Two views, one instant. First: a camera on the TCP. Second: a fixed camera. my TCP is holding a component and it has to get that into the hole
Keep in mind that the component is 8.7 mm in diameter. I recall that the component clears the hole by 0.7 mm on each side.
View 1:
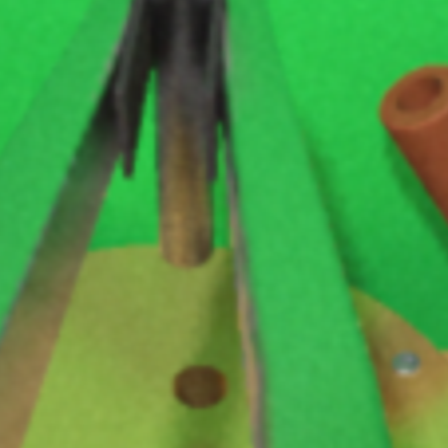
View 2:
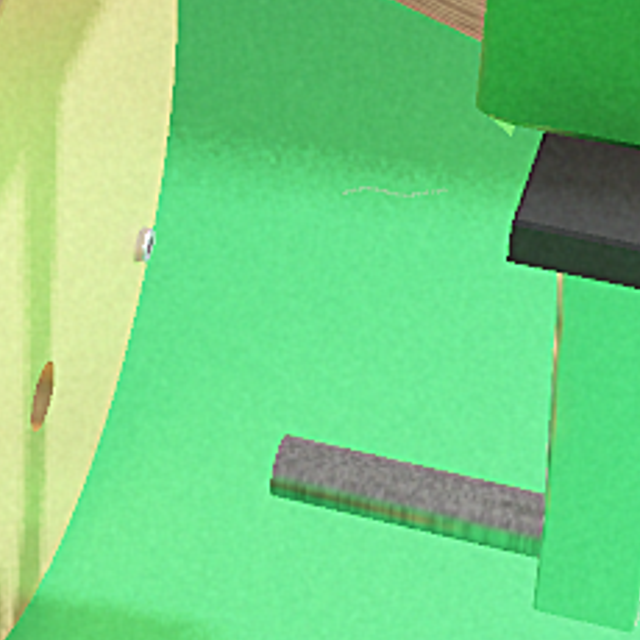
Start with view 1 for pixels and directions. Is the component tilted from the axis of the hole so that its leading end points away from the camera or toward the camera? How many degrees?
1° away
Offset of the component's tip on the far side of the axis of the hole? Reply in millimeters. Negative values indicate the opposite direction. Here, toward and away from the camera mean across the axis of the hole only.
4
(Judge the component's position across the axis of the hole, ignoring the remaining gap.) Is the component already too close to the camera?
No
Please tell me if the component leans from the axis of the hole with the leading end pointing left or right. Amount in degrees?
1° left
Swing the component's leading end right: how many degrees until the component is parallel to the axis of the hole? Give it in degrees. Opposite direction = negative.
1
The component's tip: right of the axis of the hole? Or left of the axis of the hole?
left
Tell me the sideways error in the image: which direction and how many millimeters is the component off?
Left, 1 mm
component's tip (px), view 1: (186, 248)
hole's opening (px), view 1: (200, 386)
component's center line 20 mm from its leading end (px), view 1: (184, 159)
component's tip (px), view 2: (279, 464)
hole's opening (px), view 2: (42, 396)
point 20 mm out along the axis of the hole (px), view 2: (182, 428)
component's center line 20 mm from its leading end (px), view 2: (422, 498)
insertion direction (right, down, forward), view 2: [-0.94, -0.22, 0.25]
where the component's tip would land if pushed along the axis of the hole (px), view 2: (46, 411)
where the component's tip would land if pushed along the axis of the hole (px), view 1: (194, 368)
